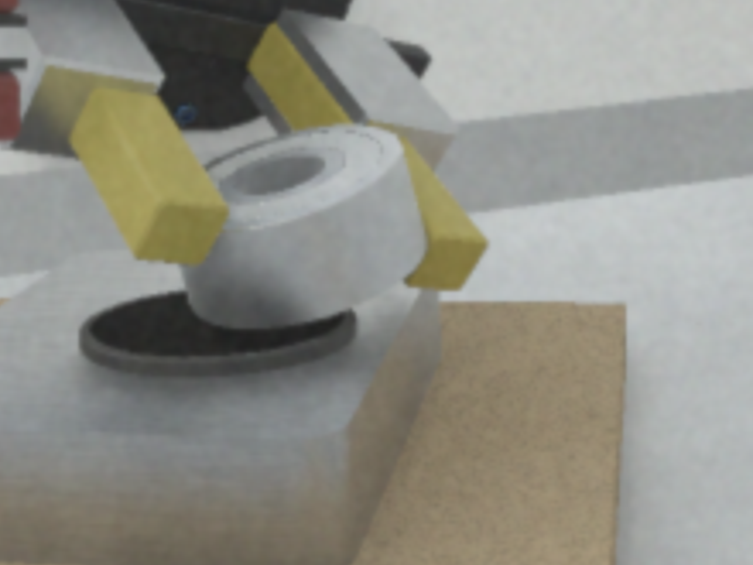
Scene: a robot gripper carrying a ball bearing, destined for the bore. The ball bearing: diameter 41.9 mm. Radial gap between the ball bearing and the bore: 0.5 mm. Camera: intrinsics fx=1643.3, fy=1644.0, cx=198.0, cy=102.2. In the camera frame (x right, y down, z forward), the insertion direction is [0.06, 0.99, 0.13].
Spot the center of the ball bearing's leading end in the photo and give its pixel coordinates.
[307, 268]

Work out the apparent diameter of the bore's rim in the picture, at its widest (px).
256 px

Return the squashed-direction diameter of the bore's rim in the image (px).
67 px

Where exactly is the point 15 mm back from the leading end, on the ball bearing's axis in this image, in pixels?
[284, 189]

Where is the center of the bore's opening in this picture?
[217, 319]

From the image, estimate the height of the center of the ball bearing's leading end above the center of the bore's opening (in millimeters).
5.8 mm

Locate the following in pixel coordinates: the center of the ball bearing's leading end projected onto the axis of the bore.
[214, 285]

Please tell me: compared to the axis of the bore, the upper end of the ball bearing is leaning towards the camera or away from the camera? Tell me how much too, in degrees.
towards, 10 degrees

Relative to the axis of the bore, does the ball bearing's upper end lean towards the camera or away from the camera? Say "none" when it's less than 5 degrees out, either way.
towards

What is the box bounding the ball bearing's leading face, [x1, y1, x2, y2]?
[191, 214, 426, 328]

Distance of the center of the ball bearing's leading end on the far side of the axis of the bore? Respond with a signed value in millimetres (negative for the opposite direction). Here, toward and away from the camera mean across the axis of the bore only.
8.6

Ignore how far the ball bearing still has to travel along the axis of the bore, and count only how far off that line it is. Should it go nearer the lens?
Yes

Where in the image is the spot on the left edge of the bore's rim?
[89, 326]

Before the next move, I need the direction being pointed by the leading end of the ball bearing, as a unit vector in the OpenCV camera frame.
[0.28, 0.92, 0.28]

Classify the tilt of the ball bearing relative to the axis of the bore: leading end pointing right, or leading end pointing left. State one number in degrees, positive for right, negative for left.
12

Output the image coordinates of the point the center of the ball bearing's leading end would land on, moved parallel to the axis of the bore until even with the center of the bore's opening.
[309, 301]

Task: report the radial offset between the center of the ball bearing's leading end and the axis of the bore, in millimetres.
18.0 mm
